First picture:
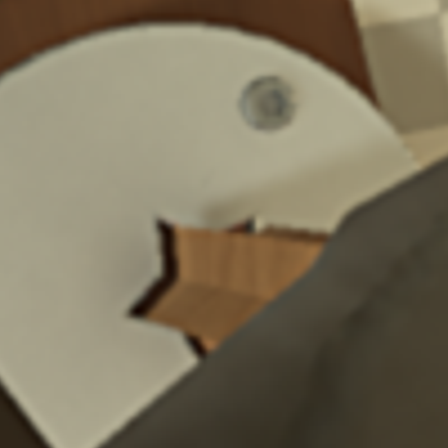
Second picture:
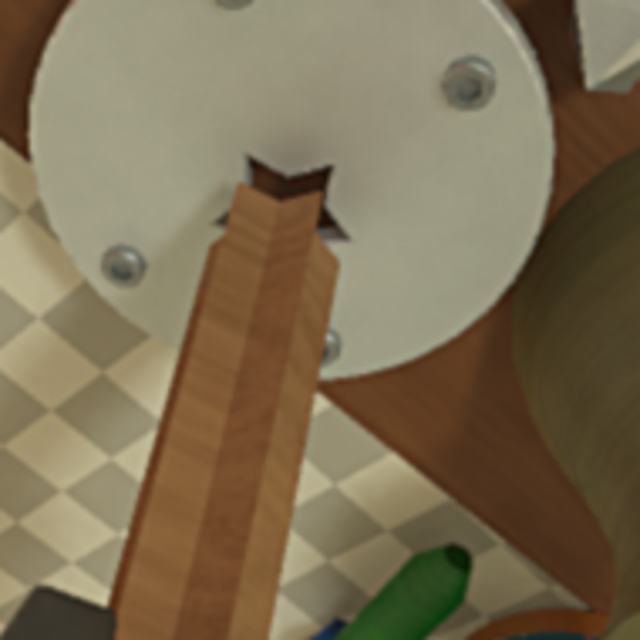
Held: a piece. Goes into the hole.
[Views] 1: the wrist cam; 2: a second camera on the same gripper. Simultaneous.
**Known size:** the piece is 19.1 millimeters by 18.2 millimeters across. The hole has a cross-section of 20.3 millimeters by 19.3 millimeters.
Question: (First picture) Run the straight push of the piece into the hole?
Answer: Yes. It's lined up and straight, so slide it straight in.
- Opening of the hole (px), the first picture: (207, 287)
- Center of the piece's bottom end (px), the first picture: (221, 291)
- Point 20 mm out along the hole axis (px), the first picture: (260, 301)
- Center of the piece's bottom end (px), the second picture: (277, 233)
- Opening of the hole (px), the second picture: (284, 213)
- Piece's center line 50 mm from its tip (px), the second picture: (217, 483)
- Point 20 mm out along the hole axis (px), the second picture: (262, 300)
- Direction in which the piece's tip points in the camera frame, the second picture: [0.19, -0.78, 0.60]
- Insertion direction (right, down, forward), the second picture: [0.20, -0.78, 0.60]
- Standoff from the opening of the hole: 5 mm
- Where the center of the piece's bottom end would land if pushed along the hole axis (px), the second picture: (282, 213)
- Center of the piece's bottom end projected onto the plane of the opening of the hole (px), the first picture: (209, 288)
